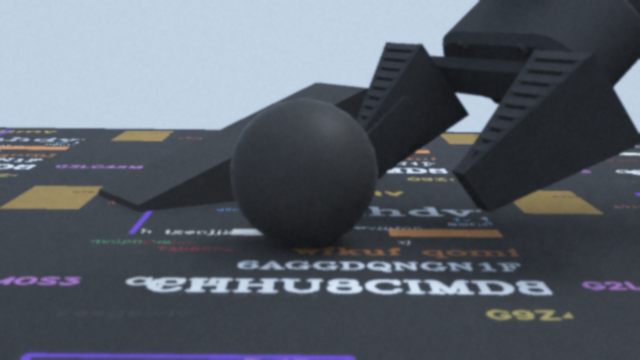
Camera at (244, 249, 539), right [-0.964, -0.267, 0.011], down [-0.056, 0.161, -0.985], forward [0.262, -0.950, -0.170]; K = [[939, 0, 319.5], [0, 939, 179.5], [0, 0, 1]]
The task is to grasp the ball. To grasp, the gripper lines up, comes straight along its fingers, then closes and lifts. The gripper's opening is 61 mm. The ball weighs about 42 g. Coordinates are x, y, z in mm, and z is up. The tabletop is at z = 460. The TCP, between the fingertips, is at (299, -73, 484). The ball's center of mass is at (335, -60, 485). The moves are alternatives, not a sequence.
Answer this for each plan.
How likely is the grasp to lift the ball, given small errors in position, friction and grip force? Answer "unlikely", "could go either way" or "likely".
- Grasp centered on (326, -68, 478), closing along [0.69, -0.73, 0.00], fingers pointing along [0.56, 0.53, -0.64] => likely
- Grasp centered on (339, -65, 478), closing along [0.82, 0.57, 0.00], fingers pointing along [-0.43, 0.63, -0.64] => likely
